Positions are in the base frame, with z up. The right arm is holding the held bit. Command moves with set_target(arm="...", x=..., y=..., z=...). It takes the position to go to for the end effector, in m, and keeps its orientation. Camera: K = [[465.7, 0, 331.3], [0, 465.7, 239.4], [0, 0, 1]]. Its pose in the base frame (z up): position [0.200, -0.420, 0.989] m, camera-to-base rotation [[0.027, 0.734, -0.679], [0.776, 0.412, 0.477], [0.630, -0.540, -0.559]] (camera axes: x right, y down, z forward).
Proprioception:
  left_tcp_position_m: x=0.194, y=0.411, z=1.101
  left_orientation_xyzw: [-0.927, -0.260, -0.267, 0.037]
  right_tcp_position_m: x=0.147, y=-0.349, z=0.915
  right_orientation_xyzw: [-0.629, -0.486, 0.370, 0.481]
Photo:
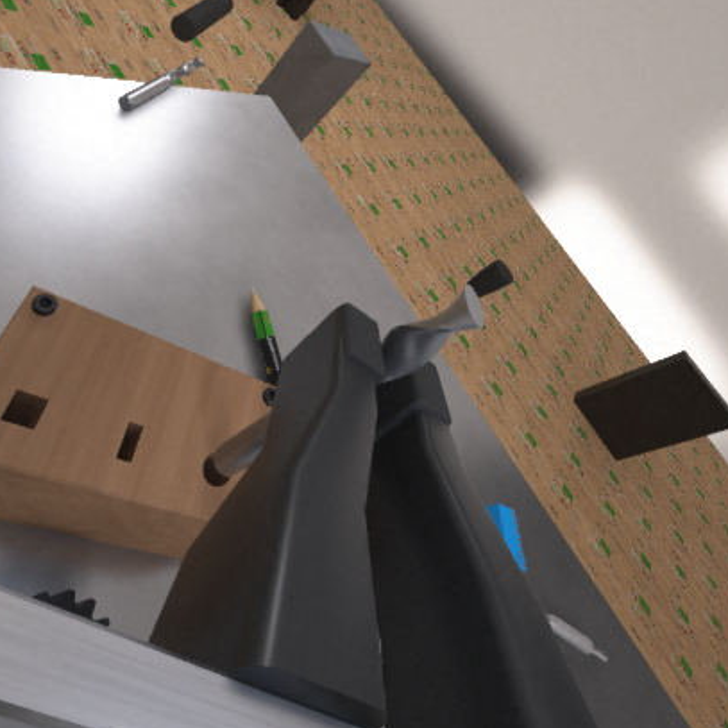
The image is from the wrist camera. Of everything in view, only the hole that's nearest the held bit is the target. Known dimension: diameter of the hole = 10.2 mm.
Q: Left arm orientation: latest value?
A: [-0.927, -0.260, -0.267, 0.037]
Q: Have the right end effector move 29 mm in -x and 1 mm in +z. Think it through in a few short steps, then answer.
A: Now at x=0.147, y=-0.349, z=0.915
Move by x=-0.029, y=0.000, z=0.001
x: 0.147 - 0.029 = 0.118
y: -0.349 + 0.000 = -0.349
z: 0.915 + 0.001 = 0.916
Answer: set_target(arm="right", x=0.118, y=-0.349, z=0.916)
